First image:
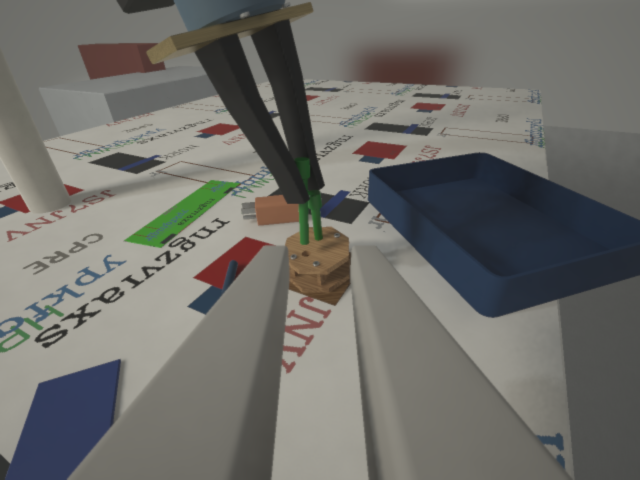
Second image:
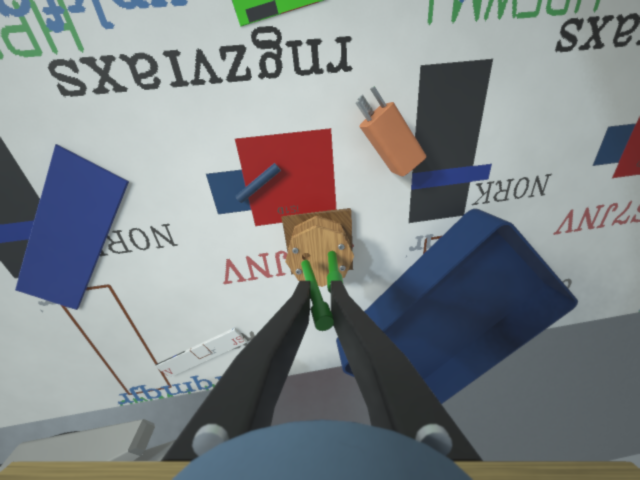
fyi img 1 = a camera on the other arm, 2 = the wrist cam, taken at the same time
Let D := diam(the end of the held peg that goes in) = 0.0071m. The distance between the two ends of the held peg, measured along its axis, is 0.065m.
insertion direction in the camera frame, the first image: [0.09, 0.77, 0.63]
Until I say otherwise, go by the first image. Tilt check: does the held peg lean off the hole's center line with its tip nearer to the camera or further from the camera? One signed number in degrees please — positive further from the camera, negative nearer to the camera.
-10
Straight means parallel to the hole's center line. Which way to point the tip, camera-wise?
Away from the camera.
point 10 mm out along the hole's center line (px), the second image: (305, 263)
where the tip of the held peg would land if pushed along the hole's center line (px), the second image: (306, 256)
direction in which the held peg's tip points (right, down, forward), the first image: [0.01, 0.88, 0.47]
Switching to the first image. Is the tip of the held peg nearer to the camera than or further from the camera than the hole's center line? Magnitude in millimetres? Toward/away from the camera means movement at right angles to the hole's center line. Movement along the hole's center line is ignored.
0.0 mm
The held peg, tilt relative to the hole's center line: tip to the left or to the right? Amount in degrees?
6° left
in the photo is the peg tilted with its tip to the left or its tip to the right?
left
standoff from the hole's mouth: 11.2 mm
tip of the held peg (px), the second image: (305, 263)
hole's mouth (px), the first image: (306, 253)
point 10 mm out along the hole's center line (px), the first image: (304, 244)
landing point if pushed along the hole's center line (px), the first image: (306, 253)
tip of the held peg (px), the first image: (304, 242)
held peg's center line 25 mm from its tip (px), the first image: (303, 213)
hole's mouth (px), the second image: (306, 256)
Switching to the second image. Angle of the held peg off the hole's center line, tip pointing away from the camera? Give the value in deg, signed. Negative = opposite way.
4
